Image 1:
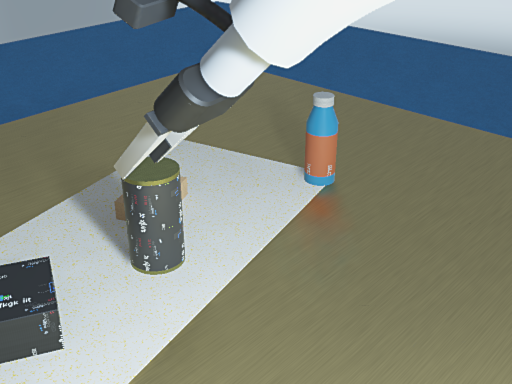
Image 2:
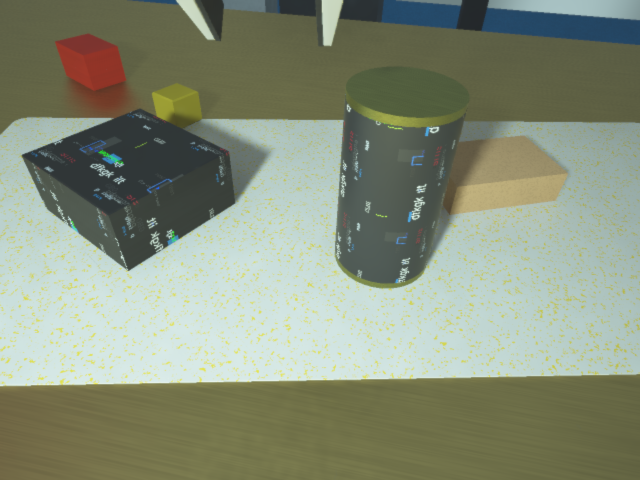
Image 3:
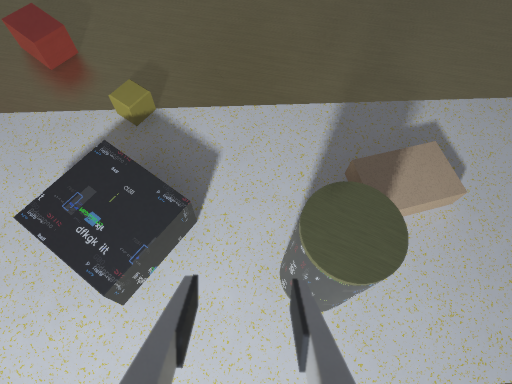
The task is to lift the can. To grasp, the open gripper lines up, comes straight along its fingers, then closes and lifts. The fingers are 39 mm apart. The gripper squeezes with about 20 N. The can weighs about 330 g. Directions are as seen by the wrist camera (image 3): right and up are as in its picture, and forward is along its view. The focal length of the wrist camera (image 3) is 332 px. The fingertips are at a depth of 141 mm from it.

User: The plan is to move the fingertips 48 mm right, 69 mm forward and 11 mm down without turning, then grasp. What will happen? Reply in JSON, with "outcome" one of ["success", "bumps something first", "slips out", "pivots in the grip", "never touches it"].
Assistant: {"outcome": "bumps something first"}

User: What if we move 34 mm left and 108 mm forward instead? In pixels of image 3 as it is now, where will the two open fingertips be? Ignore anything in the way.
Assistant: (177, 247) and (230, 249)

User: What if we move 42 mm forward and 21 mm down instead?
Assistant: (211, 304) and (282, 307)

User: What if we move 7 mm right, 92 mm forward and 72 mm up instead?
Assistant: (231, 147) and (287, 150)

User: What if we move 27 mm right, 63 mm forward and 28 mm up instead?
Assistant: (261, 213) and (324, 216)

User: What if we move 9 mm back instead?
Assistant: (194, 297) and (292, 301)

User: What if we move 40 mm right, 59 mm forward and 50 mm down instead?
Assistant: (282, 345) and (347, 347)

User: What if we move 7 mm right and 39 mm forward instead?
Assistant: (223, 268) and (296, 271)
